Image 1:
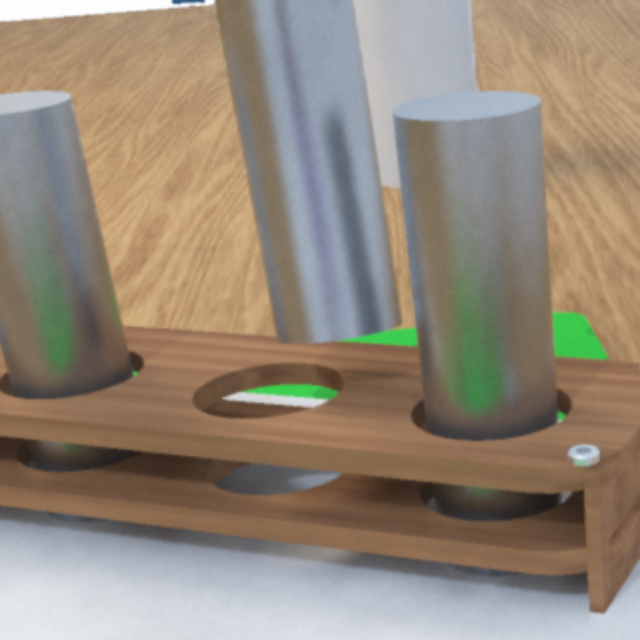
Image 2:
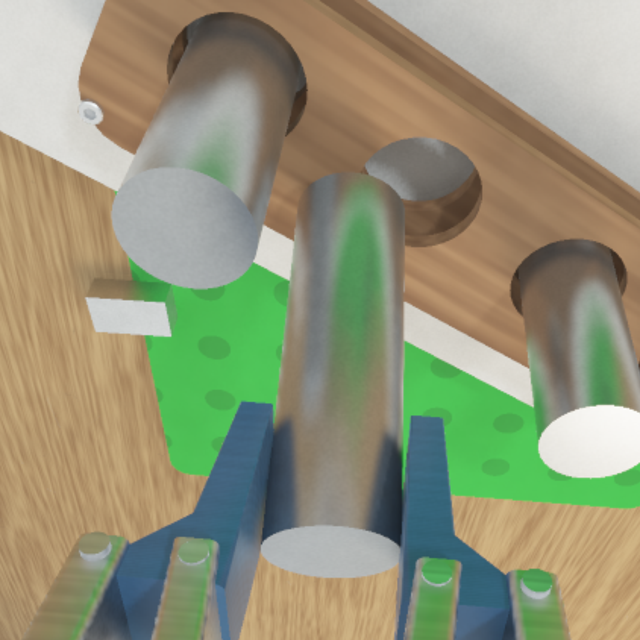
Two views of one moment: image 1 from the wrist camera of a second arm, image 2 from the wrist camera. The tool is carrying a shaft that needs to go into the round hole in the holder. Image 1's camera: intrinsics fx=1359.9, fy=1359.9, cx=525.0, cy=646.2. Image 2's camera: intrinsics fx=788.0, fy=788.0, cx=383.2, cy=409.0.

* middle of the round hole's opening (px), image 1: [268, 389]
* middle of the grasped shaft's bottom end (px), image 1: [340, 331]
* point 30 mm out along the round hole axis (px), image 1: [244, 246]
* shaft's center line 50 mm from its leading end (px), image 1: [295, 71]
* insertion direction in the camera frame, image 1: [0.06, 0.85, 0.52]
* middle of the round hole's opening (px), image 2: [419, 195]
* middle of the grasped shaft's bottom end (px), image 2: [351, 214]
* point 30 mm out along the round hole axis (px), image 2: [417, 269]
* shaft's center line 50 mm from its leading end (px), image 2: [341, 385]
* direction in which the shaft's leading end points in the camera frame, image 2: [0.02, -0.85, 0.52]
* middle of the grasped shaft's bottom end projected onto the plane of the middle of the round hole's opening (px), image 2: [354, 189]
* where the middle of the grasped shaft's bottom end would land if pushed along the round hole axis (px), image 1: [347, 381]
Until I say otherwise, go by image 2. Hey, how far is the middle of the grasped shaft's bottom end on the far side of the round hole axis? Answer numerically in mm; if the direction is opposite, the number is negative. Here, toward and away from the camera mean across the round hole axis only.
-0.5
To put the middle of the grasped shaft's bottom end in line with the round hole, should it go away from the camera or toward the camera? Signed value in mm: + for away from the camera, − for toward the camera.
0.5
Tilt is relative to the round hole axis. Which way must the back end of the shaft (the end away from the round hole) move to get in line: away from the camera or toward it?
Toward it
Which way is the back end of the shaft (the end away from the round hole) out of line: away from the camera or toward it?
Away from the camera
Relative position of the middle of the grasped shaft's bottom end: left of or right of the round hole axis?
left
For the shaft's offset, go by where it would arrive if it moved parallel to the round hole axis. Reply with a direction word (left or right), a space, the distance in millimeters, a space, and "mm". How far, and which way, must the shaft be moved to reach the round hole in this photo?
right 16.5 mm
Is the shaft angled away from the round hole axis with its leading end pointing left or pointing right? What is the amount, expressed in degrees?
left, 2 degrees
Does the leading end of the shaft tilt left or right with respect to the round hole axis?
left
